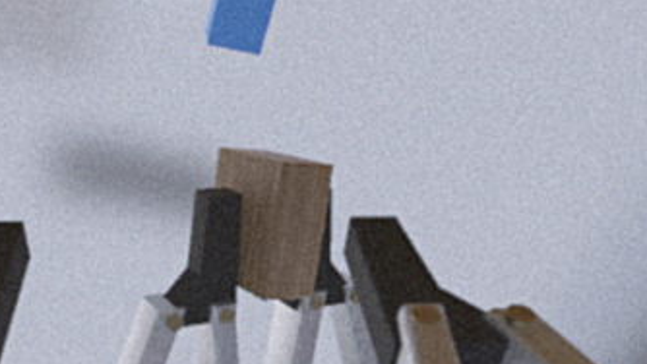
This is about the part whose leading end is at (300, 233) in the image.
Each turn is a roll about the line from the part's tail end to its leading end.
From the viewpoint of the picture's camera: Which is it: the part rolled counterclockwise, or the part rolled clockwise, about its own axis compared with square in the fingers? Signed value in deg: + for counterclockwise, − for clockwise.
-5
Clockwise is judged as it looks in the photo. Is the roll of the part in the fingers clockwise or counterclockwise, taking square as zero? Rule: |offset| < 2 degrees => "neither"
Clockwise
